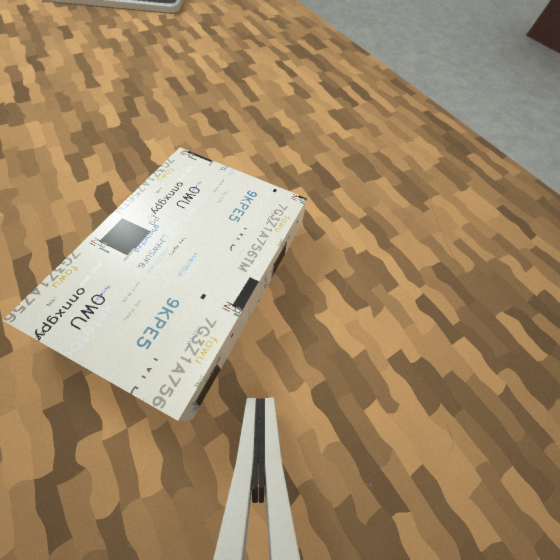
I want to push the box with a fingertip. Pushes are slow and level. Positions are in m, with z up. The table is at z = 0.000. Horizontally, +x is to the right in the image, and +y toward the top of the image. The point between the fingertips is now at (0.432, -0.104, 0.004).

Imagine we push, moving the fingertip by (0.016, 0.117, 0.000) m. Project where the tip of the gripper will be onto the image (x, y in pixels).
(290, 208)

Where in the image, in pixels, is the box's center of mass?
(185, 262)

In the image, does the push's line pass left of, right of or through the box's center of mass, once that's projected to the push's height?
Right of it

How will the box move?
It slides, and turns counterclockwise by about 10° (seen from above).

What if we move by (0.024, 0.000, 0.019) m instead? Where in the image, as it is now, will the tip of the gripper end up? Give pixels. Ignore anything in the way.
(319, 404)
